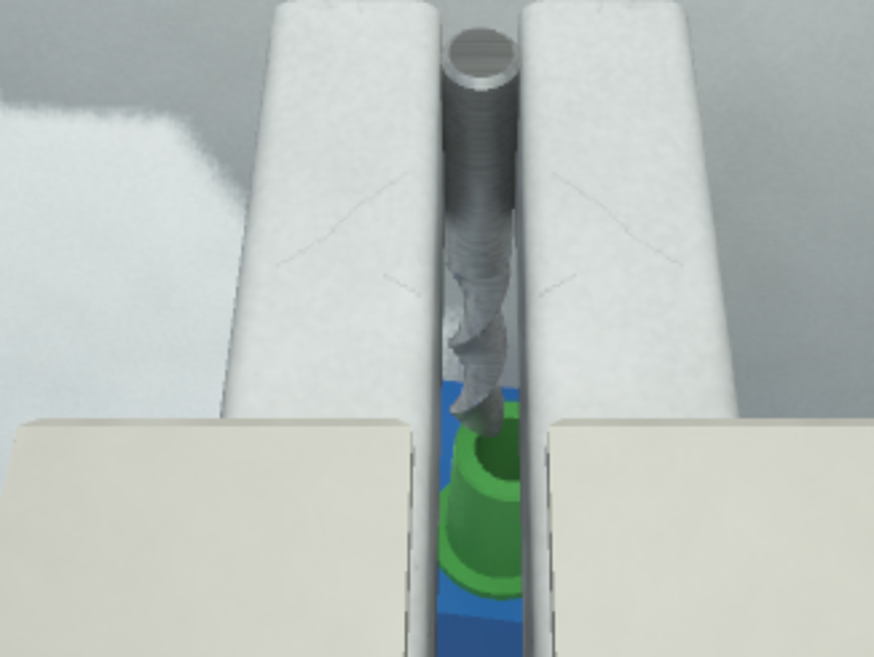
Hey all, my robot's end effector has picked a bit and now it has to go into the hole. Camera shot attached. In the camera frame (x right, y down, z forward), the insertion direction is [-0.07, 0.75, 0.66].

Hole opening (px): (512, 447)
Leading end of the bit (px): (476, 420)
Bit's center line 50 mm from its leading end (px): (479, 165)
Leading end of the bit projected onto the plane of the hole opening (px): (475, 430)
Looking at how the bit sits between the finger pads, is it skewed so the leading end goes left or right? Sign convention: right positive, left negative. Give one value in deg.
-0.4
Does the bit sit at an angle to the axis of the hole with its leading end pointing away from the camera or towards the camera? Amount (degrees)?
Away, 9.7°
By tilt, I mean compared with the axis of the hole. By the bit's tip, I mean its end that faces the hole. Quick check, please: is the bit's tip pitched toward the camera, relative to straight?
No
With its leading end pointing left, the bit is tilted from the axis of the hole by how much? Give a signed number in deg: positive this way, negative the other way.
-2.5
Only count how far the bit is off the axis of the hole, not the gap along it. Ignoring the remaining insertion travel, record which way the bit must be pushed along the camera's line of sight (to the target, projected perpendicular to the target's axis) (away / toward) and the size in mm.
Toward, 2 mm
